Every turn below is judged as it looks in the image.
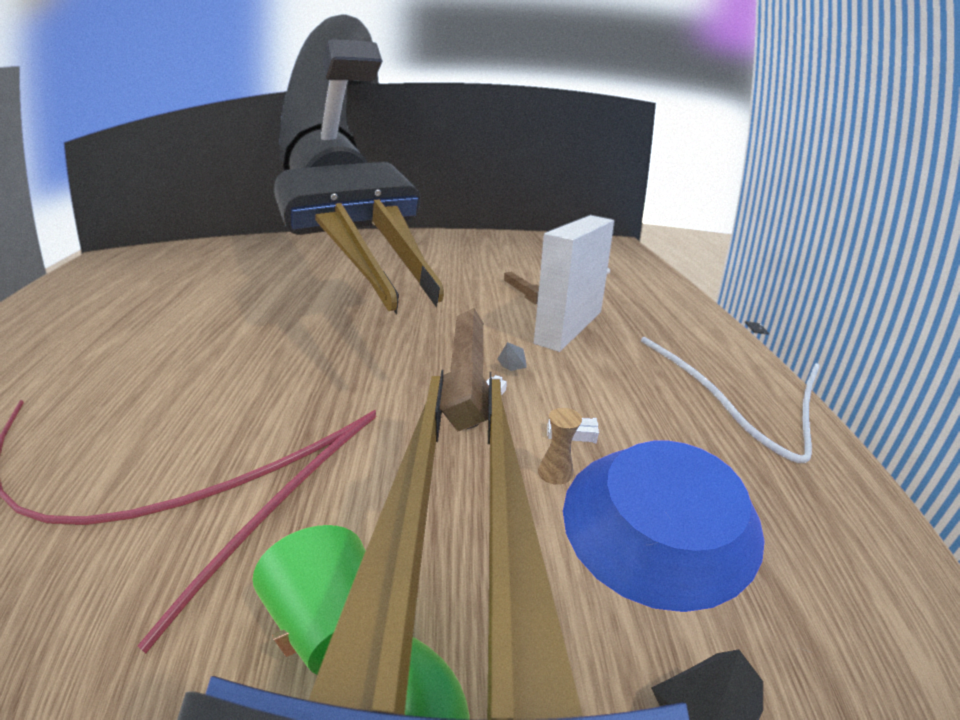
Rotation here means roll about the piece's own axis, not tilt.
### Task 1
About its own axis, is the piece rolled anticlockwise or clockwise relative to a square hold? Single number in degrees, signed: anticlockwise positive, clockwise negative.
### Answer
30.6
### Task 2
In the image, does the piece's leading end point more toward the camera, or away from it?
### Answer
away
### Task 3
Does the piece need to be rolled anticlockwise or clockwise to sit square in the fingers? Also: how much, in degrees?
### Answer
clockwise, 30.6 degrees
